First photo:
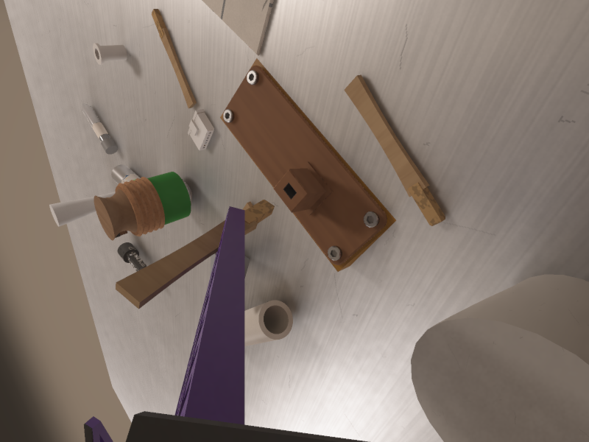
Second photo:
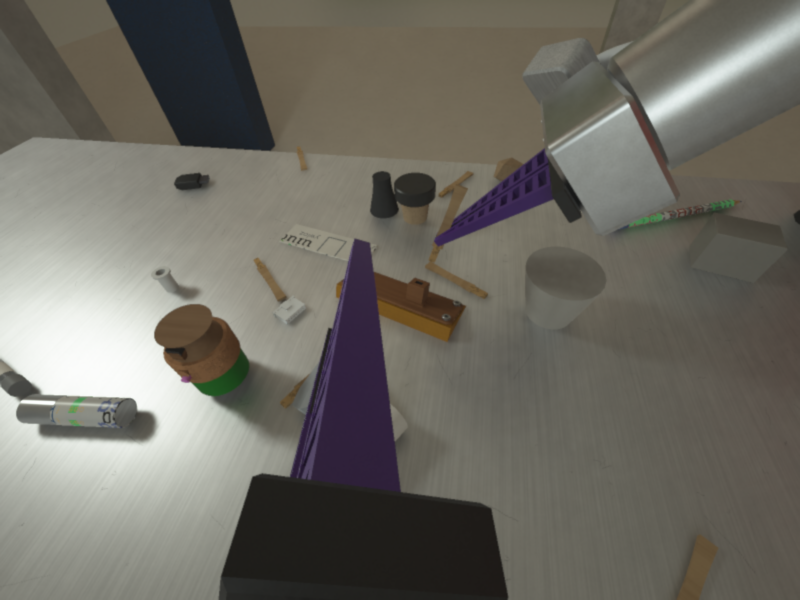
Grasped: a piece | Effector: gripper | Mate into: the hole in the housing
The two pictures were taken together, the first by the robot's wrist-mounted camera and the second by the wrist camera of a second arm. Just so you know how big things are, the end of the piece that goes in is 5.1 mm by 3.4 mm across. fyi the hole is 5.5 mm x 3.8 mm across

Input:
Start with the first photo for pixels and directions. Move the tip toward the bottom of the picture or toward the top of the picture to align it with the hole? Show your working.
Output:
Tip at (268, 205), hole at (289, 191)
Gap along the axis ≈ 20.9 mm
Pushed straight in, it lands at (300, 200)
Its miss has a component of 11.2 px toward the bottom of the picture
Scale that way ≈ 2.42 px/mm
Offset = 11.2 / 2.42 = 4.6 mm
Answer: Up
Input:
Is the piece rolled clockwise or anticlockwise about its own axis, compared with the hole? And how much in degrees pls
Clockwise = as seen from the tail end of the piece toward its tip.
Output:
14° anticlockwise
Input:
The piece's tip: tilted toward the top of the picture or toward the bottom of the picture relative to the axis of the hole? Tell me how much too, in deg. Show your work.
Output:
Tip at (268, 205)
50 mm back along its center line: (163, 272)
If it were straight, that would be at (146, 225)
The difference has a component of 49.2 px toward the bottom of the picture
At about 3.85 px/mm, that's 49.2 / 3.85 = 12.8 mm
Its tail end leans asin(12.8 / 50) = 15° that way, so its tip points toward the top of the picture
Answer: 15° up
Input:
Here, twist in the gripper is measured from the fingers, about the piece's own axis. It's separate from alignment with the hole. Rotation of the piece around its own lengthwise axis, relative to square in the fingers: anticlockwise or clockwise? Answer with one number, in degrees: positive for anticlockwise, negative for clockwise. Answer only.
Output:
0
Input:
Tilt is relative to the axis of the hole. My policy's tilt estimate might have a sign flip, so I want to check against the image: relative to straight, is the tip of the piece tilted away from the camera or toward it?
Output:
The tip is tilted away from the camera.
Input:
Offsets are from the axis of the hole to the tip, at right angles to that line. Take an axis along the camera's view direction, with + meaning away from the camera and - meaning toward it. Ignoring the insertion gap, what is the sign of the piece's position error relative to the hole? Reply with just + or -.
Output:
-
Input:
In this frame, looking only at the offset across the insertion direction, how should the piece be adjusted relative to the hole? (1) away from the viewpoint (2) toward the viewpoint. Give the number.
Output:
1
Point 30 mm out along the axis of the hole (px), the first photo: (240, 197)
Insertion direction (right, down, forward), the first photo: [0.57, -0.13, 0.81]
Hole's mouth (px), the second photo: (419, 282)
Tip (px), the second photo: (431, 260)
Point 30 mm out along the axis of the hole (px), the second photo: (424, 247)
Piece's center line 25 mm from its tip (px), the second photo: (442, 233)
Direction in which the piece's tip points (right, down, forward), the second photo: [-0.26, 0.69, 0.67]
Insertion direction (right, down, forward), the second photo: [-0.12, 0.85, 0.52]
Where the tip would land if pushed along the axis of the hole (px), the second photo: (427, 284)
